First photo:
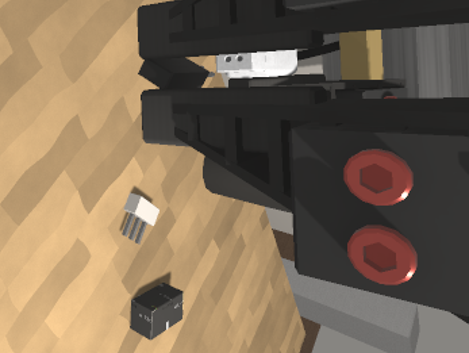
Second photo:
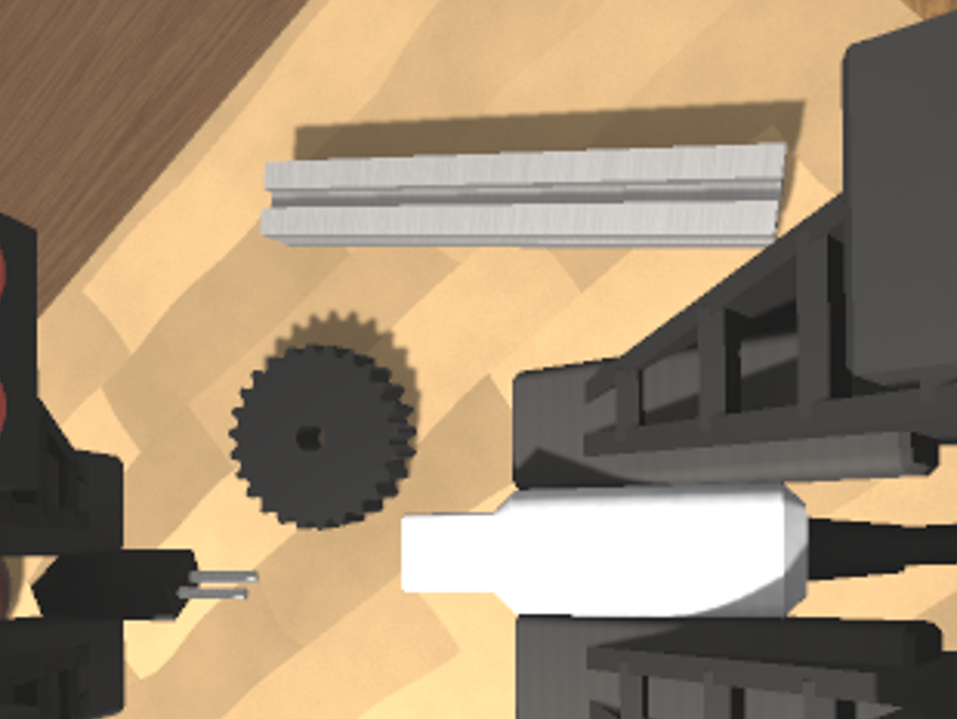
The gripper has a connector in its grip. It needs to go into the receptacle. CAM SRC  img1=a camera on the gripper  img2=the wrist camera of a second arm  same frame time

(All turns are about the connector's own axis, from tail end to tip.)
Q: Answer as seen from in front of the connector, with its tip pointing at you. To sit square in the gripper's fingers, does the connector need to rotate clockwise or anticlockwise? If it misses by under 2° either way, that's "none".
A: clockwise
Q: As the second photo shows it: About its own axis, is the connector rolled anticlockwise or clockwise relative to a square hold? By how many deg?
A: 32° anticlockwise
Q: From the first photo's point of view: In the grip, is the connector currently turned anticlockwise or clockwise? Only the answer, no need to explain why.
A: clockwise
